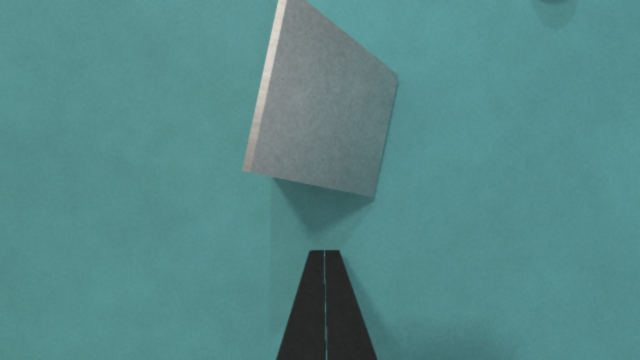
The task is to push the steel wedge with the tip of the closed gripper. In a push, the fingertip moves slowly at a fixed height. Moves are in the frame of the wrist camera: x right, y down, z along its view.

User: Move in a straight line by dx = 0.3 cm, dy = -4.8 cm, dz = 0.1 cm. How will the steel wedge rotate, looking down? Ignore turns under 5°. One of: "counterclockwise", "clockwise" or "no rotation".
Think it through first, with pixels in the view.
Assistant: The push goes from (324, 256) to (333, 121).
In the view, it goes mostly up.
The center of mass is at (318, 114). Projected to the push's height, it's at (319, 120).
The push's line passes right of the center of mass.
Pushing up, right of the center of mass, turns it counterclockwise.
Answer: counterclockwise
